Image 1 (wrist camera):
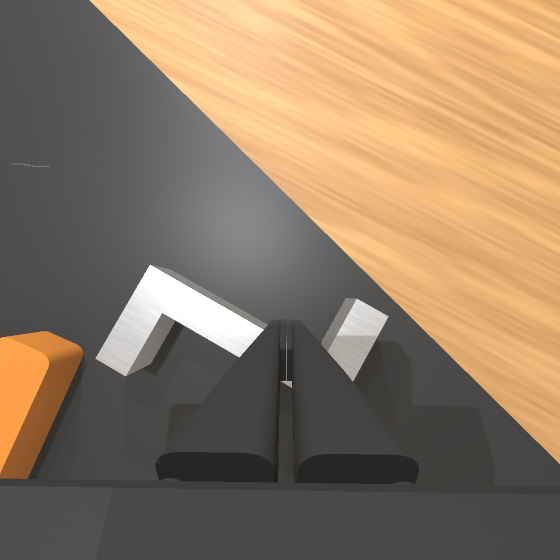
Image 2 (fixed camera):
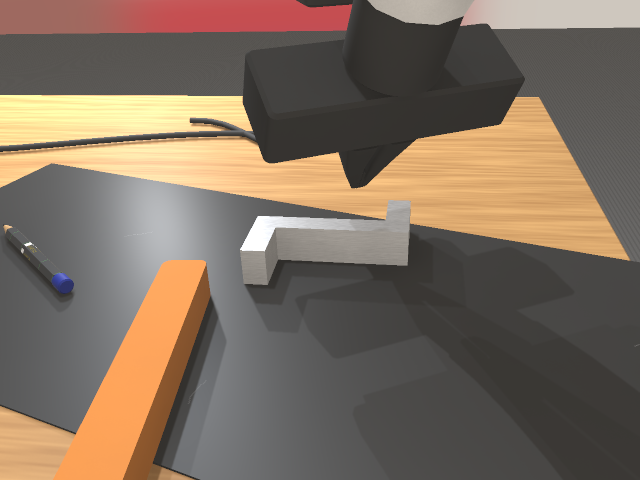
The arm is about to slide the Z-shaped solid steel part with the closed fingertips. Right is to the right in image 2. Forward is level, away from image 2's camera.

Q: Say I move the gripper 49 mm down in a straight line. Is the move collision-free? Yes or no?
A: No
